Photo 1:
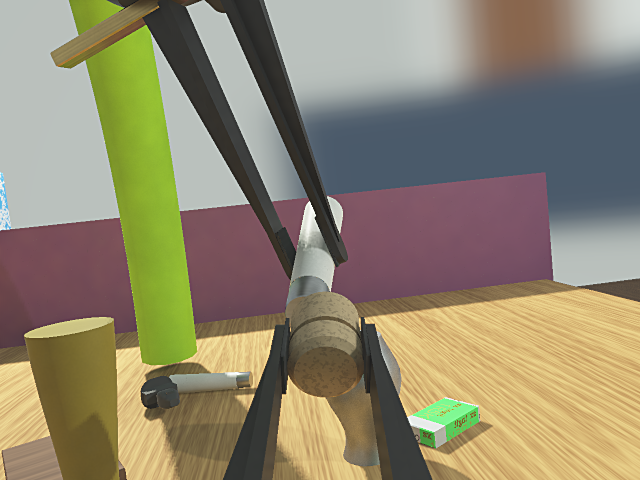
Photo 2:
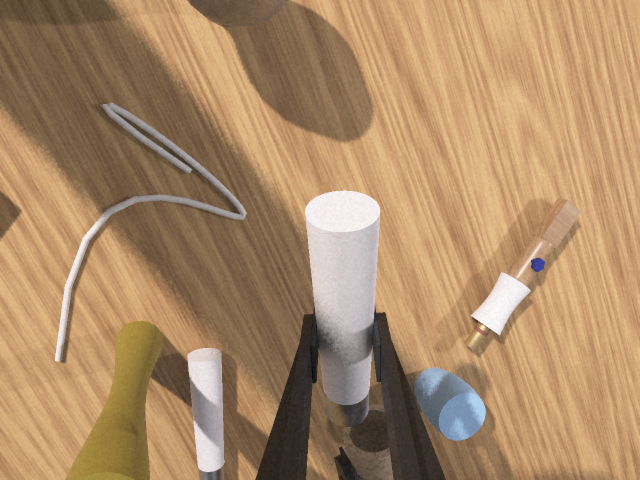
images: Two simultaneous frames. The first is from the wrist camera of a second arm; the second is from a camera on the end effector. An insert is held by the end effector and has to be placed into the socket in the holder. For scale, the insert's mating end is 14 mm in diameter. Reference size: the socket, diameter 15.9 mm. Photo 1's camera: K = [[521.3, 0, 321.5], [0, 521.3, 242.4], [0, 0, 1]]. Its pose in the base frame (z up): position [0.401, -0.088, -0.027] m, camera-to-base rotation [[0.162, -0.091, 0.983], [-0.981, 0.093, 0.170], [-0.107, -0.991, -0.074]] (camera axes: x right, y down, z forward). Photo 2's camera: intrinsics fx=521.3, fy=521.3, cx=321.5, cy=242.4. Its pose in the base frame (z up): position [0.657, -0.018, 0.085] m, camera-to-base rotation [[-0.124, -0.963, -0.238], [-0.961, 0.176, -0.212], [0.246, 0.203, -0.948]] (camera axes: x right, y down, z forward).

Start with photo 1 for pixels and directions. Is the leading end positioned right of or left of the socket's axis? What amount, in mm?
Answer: 6 mm left
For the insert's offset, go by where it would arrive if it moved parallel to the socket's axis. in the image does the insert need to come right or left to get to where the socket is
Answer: right
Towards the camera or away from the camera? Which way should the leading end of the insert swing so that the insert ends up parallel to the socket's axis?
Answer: towards
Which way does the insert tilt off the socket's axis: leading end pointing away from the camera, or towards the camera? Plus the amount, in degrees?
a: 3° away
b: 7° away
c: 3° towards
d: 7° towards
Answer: a
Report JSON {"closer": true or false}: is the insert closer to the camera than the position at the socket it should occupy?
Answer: {"closer": false}
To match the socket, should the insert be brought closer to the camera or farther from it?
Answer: Closer
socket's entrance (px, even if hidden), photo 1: (325, 320)
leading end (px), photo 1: (305, 313)
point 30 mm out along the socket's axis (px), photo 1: (324, 273)
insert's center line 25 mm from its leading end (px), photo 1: (312, 273)
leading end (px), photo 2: (346, 408)
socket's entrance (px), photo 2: (373, 430)
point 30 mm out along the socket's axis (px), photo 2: (365, 370)
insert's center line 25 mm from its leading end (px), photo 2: (345, 357)
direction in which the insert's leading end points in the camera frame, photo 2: [0.04, 0.80, 0.60]
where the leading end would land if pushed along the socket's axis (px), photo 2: (350, 428)
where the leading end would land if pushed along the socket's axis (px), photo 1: (304, 332)
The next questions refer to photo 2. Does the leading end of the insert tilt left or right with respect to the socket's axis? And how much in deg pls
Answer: 5° left
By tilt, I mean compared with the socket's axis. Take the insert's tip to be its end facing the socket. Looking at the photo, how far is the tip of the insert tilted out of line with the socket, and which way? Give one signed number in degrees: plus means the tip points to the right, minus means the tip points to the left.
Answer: -5°
